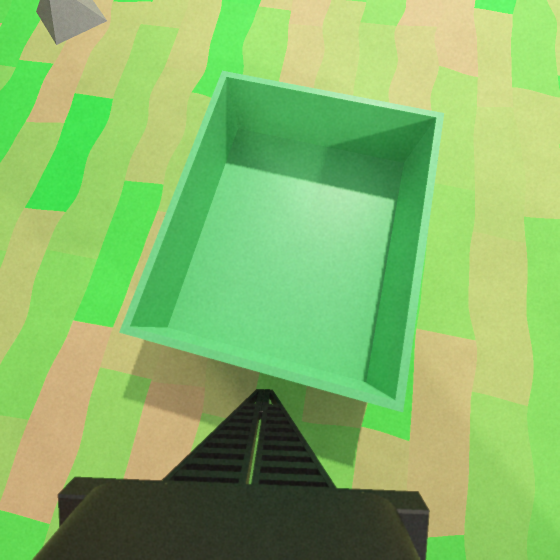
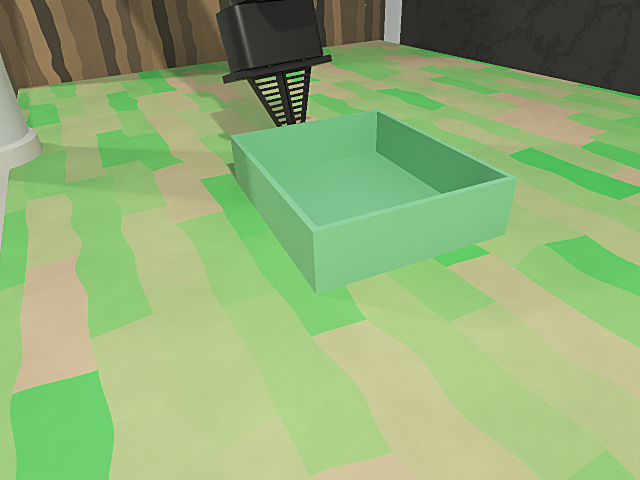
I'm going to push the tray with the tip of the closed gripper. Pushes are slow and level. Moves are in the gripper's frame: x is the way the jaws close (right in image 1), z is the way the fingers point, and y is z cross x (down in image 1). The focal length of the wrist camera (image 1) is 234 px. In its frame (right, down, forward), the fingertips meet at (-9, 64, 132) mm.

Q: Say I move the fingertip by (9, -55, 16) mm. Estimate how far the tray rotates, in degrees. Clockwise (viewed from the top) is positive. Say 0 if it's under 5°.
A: 0

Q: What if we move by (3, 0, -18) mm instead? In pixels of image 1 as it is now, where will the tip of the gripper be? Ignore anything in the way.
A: (267, 413)

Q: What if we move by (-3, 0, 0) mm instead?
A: (258, 393)

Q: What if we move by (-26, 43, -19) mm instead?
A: (207, 496)
